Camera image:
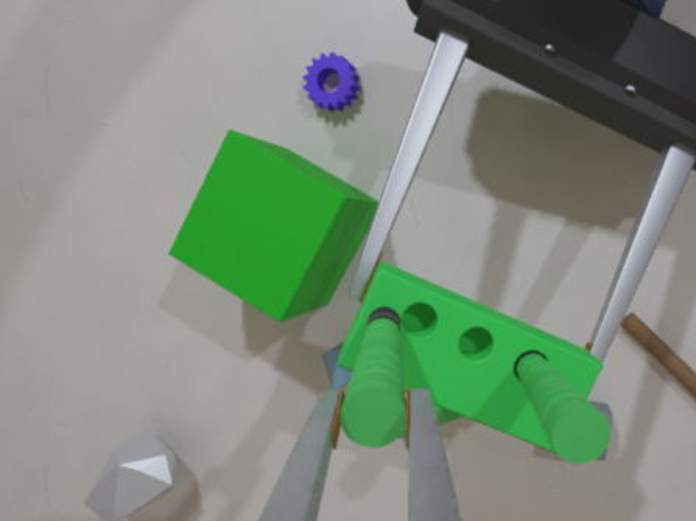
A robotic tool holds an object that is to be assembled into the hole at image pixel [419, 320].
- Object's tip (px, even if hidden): (384, 321)
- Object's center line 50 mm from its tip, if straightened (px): (384, 370)
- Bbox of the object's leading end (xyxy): [369, 306, 399, 335]

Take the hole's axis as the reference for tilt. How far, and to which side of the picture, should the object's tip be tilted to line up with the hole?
2° to the left

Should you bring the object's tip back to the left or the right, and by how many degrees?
The left, 2°
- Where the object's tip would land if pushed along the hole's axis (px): (384, 320)
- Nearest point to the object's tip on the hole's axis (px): (419, 321)
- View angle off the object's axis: 20 degrees
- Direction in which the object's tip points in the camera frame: [-0.03, -0.27, 0.96]
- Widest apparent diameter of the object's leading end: 31 px
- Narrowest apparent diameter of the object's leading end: 29 px

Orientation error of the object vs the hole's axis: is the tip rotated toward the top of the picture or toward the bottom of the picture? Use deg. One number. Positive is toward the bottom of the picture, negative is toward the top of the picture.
-6

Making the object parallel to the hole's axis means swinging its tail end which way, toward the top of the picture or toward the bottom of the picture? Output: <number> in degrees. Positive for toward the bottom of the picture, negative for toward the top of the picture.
-6
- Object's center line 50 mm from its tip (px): (376, 388)
